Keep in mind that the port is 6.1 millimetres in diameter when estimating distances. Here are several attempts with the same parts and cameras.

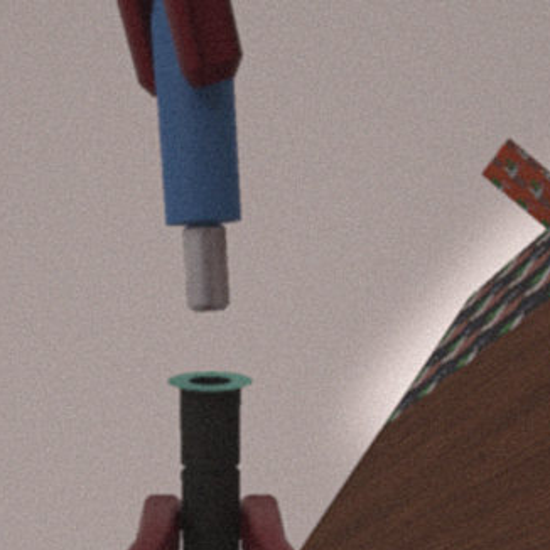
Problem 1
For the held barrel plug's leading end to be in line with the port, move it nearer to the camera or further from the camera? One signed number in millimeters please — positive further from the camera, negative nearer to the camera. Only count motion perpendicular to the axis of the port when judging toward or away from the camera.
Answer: 8.5
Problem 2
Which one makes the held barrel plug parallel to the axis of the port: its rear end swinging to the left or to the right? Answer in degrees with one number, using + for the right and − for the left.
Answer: 3
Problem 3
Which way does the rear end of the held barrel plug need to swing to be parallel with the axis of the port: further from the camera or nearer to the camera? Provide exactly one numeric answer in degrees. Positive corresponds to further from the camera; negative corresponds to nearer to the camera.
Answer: -8
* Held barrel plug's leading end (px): (209, 311)

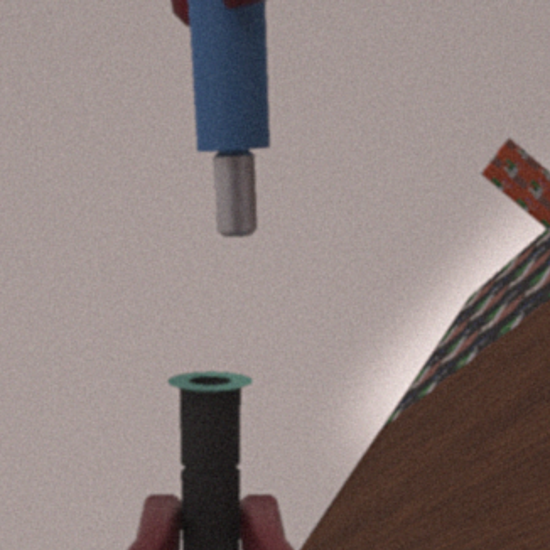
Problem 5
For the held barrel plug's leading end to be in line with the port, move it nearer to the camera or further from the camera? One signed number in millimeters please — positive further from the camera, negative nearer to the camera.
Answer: -1.8
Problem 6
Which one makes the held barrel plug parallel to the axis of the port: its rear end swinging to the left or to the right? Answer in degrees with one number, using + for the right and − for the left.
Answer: 3
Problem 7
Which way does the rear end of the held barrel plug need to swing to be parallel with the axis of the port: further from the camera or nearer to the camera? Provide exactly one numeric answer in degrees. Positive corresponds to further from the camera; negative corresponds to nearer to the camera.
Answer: 2
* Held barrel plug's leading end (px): (237, 235)

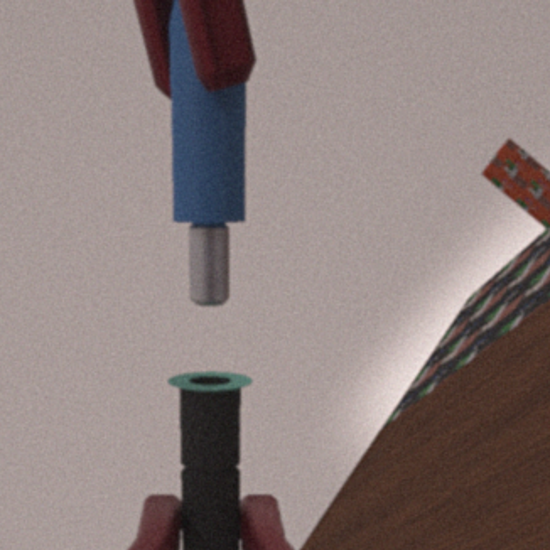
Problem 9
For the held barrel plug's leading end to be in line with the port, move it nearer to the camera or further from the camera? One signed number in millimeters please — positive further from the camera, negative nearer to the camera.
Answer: 0.0
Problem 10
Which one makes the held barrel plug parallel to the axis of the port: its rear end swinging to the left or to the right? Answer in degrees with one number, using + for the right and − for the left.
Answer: 0
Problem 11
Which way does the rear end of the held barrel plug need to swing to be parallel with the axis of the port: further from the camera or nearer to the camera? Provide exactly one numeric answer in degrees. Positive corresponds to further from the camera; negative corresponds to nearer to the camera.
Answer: 0
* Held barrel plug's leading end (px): (209, 304)

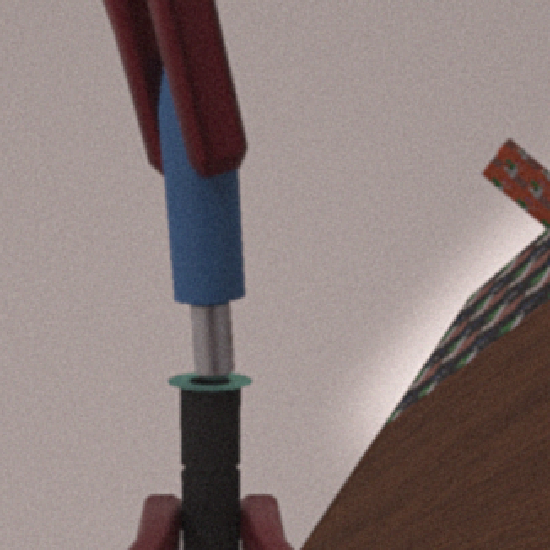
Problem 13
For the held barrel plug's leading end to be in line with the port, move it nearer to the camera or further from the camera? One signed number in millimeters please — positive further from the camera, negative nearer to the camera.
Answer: 1.7
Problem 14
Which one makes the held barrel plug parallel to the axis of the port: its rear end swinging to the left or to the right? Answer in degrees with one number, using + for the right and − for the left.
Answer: 4
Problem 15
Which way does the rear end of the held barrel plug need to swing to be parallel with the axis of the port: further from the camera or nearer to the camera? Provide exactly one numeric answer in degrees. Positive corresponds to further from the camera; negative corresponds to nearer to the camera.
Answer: 3
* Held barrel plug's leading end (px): (215, 376)

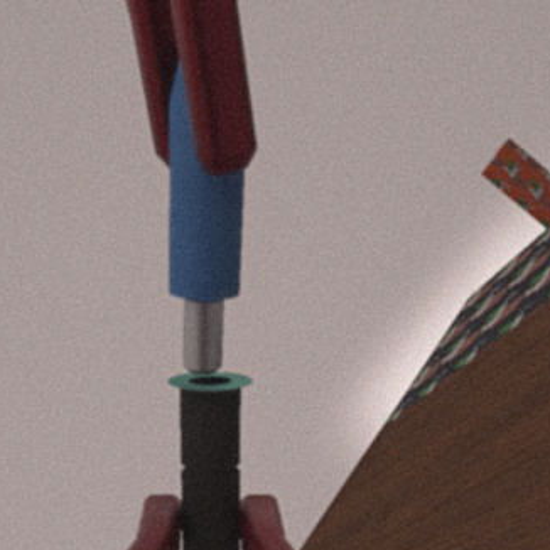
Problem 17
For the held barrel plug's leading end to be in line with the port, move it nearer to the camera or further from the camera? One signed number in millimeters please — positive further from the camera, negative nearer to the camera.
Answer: 1.0
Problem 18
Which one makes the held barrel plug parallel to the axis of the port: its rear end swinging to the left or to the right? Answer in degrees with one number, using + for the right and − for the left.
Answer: -2
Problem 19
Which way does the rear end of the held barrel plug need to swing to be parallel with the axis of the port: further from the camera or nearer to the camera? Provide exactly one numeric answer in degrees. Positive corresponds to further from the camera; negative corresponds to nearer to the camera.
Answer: 6
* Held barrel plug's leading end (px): (202, 370)

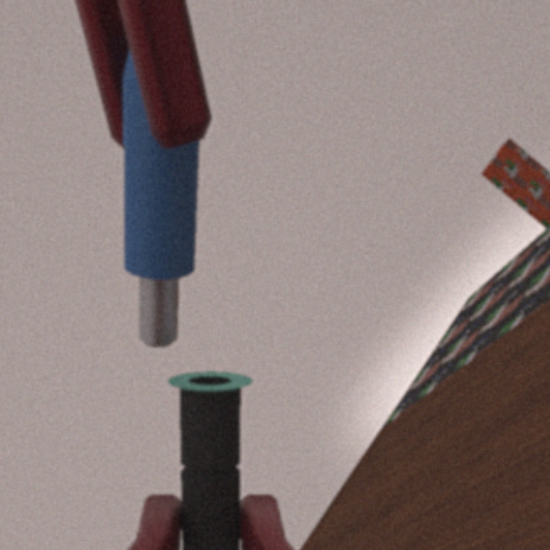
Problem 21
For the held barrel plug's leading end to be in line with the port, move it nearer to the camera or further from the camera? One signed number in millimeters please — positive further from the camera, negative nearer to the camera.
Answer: -3.1
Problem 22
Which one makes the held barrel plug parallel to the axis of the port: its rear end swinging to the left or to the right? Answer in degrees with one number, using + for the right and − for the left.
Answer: -3
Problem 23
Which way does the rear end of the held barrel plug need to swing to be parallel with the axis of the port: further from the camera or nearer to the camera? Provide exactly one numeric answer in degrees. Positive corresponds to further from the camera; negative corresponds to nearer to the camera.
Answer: 13
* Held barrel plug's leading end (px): (158, 342)

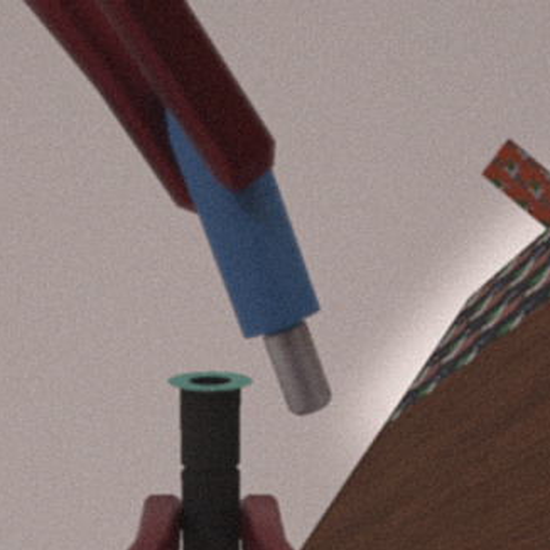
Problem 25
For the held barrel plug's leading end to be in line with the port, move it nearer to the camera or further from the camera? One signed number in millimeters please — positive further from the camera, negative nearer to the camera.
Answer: 18.9
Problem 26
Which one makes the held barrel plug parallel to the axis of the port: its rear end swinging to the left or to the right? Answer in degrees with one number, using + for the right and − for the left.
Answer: 21
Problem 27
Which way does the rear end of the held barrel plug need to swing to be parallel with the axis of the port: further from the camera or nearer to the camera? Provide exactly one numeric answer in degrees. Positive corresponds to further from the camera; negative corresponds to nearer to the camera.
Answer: -3
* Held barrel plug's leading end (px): (312, 409)
